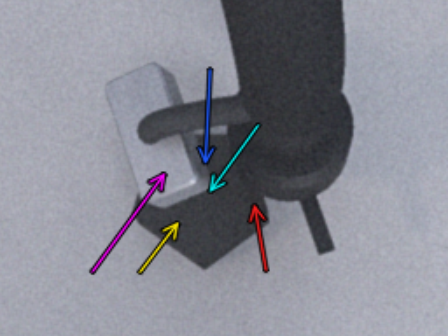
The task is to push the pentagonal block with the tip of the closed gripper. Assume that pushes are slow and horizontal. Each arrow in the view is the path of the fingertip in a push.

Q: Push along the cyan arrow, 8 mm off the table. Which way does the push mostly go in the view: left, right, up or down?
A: down

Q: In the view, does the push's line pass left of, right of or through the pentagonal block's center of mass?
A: Through it

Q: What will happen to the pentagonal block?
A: It slides along with almost no turn.
